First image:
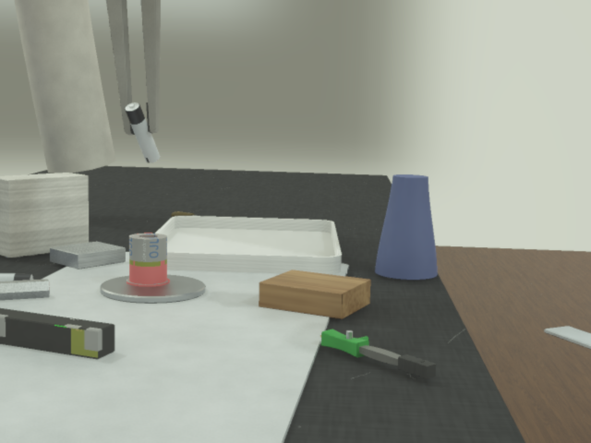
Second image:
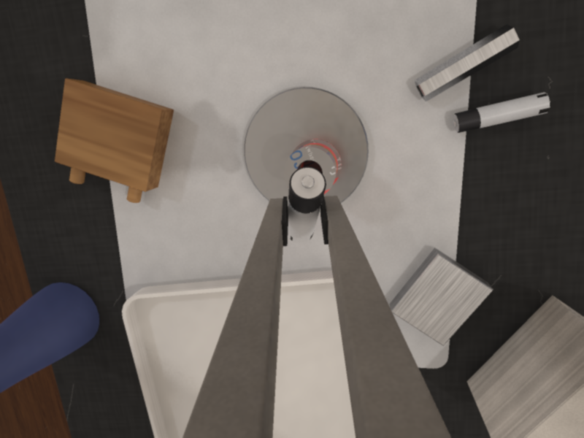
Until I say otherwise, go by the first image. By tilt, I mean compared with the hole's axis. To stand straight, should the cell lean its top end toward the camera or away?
away
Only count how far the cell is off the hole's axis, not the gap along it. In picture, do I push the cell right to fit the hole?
No
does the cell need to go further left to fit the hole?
yes
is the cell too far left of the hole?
no
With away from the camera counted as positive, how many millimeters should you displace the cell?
-14.8 mm
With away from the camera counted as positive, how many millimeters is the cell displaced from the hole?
14.8 mm
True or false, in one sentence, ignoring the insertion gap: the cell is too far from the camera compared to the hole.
True, it is too far from the camera.
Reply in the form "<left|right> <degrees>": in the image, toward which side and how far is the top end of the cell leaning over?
left 18
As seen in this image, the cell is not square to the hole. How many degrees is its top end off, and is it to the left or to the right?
18 degrees, to the left
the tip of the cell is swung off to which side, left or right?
right
